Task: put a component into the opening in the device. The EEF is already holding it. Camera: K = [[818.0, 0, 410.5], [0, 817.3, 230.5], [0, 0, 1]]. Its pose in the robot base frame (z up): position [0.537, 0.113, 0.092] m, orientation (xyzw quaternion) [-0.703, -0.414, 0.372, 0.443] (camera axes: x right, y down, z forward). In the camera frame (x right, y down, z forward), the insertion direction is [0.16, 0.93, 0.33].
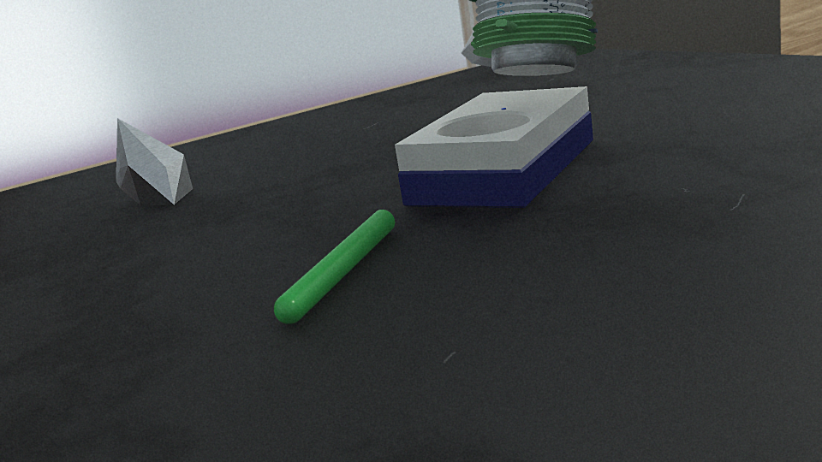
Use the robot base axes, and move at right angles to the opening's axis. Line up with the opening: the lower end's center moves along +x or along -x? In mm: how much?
0.7 mm +x
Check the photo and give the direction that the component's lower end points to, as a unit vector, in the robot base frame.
[0.21, -0.24, -0.95]
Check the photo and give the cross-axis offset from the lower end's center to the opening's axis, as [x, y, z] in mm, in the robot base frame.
[0.7, -24.4, 0.0]
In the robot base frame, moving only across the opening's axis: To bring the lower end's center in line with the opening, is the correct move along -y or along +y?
-y
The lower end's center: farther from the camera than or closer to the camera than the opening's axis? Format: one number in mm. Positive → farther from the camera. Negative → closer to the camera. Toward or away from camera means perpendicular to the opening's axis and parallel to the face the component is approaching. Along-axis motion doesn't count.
12.0
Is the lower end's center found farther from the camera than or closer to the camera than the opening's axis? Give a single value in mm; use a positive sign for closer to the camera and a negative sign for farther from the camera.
-12.0
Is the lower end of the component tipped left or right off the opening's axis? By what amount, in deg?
7° left
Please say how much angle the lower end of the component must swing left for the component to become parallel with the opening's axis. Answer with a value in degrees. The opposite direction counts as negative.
-7
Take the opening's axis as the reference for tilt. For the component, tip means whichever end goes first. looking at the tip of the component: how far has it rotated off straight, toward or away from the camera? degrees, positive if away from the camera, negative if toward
-17°
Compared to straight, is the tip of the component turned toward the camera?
Yes
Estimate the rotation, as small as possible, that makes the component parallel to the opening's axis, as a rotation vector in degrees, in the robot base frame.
[14, 12, 0]
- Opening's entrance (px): [482, 123]
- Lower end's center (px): [533, 70]
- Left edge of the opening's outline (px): [436, 129]
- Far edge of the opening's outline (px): [483, 113]
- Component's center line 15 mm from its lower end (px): [533, 30]
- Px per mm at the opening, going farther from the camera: 0.6
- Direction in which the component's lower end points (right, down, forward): [0.01, 1.00, 0.05]
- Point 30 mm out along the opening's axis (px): [472, 42]
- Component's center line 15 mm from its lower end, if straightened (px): [529, 30]
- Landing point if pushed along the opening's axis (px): [537, 108]
